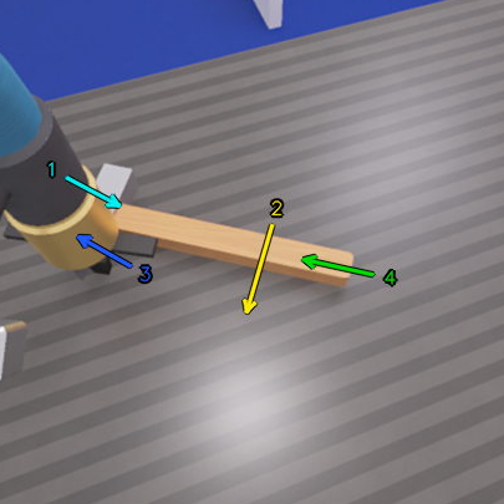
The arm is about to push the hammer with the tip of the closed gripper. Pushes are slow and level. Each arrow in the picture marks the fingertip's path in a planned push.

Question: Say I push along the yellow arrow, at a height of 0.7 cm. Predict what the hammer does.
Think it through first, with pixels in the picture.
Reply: The push goes from (272, 225) to (246, 311).
In the picture, it goes mostly down.
The center of mass is at (119, 216).
The push's line passes right of the center of mass.
Pushing down, right of the center of mass, turns it clockwise.
Answer: It slides, and turns clockwise by about 30° (seen from above).
